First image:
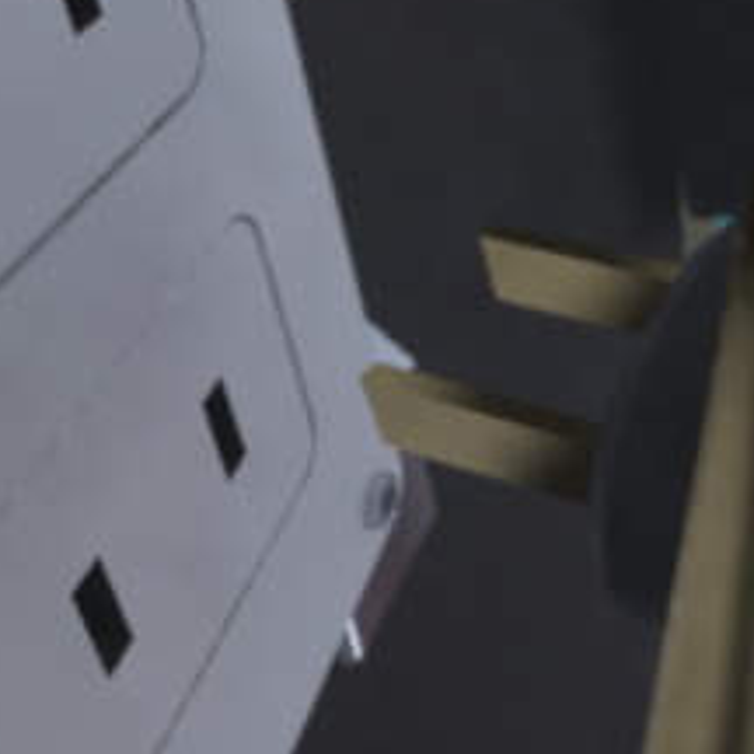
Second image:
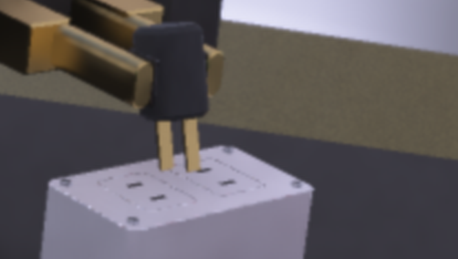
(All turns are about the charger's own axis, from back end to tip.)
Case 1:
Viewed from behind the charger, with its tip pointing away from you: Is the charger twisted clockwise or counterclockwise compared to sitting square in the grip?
counterclockwise

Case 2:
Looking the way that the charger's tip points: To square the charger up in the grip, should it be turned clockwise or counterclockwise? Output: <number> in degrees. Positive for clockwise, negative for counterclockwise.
5

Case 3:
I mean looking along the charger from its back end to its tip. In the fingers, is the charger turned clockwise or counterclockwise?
counterclockwise

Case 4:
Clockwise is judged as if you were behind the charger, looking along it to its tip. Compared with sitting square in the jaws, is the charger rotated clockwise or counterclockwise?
counterclockwise
